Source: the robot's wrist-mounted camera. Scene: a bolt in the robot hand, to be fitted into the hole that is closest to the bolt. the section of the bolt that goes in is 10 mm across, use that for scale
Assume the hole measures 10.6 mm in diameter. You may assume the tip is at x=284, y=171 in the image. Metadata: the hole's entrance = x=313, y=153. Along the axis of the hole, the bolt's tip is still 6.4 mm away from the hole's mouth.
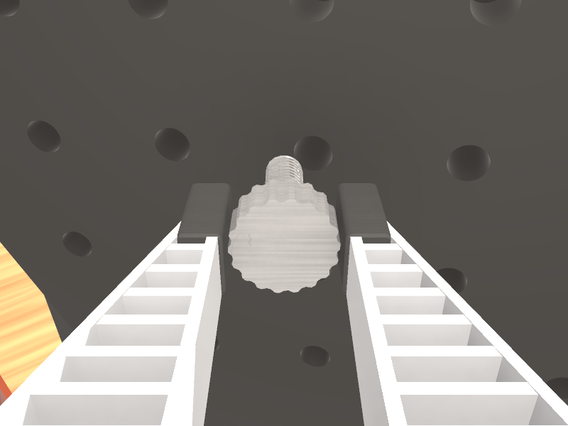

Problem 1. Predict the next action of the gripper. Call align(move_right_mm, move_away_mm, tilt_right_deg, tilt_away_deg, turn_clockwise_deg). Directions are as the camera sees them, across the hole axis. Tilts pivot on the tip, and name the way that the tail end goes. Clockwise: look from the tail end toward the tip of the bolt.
align(5.7, -4.4, -10, 8, 0)
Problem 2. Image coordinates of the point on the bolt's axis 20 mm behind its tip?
x=284, y=209
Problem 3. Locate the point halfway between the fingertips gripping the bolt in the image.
x=283, y=210
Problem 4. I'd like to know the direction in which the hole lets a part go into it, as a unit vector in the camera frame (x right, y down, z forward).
[0.20, -0.56, 0.80]
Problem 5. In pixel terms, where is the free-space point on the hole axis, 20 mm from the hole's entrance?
x=300, y=192
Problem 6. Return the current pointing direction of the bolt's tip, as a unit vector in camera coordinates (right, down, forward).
[0.00, -0.51, 0.86]
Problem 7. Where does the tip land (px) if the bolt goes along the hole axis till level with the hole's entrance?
x=288, y=159
